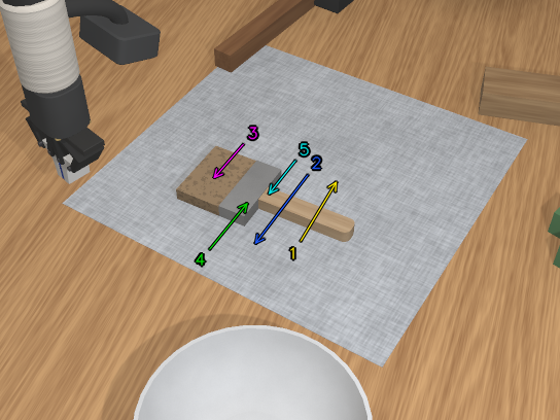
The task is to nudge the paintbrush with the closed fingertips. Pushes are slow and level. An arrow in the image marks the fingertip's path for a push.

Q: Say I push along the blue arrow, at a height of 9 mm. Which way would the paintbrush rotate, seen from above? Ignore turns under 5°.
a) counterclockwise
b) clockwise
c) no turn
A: b
